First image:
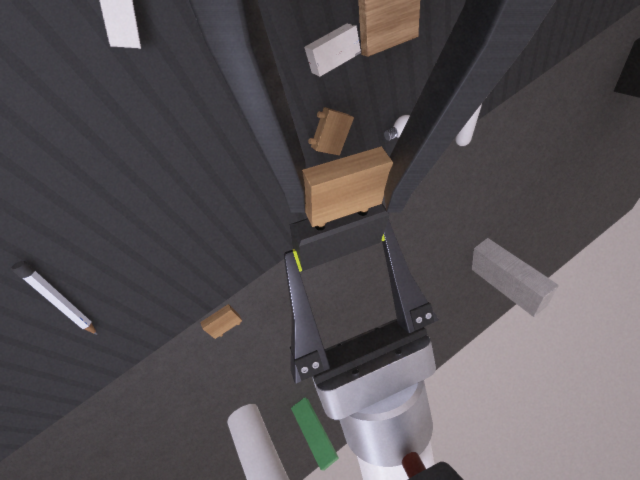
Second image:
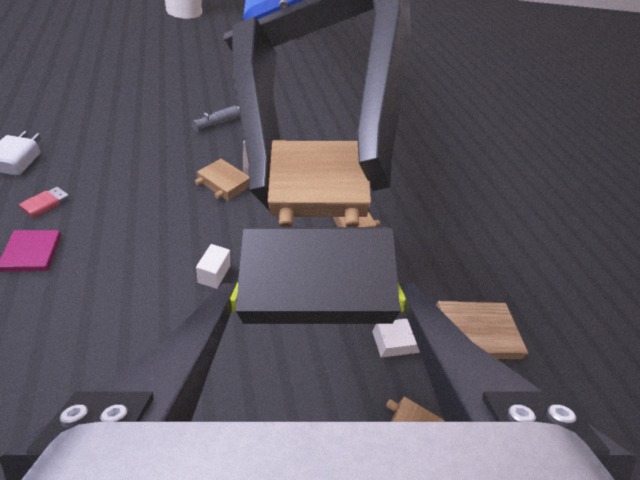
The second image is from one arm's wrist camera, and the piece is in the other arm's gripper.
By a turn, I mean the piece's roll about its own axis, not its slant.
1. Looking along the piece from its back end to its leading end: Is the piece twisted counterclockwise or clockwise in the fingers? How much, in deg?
counterclockwise, 22°
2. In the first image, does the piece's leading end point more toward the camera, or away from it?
away
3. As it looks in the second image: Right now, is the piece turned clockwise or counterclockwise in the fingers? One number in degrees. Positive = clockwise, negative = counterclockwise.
22
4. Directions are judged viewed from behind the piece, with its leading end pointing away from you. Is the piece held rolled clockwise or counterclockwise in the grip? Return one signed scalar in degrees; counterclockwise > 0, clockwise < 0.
22
